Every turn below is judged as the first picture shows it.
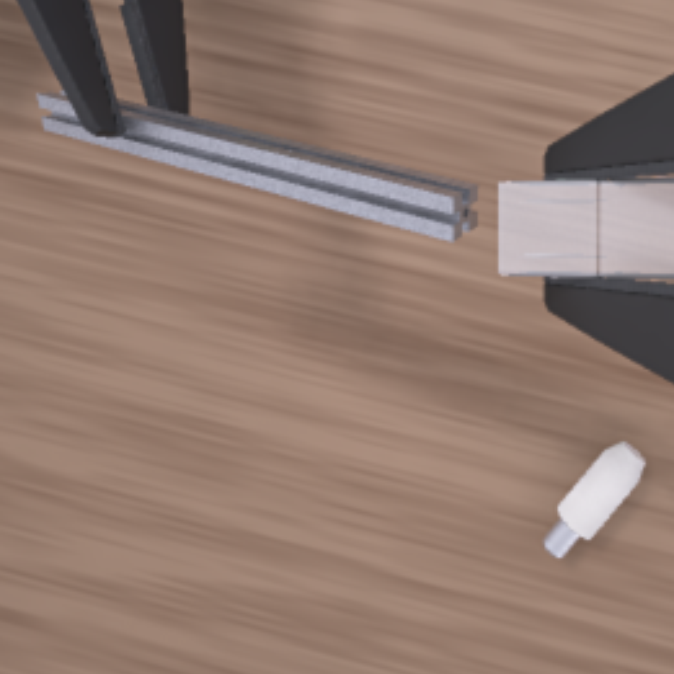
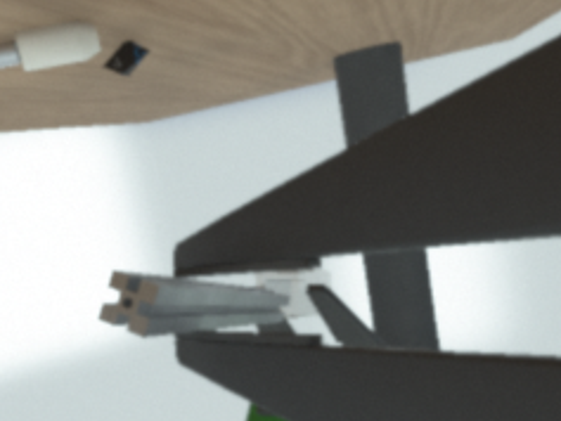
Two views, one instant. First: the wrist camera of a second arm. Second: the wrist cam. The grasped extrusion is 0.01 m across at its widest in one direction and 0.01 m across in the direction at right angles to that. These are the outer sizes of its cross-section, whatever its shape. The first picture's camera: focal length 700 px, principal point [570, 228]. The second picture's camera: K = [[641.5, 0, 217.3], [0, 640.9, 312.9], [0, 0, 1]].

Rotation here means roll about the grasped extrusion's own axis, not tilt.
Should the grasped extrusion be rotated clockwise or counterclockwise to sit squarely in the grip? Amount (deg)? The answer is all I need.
clockwise, 19.8°
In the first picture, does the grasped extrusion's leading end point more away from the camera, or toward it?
toward
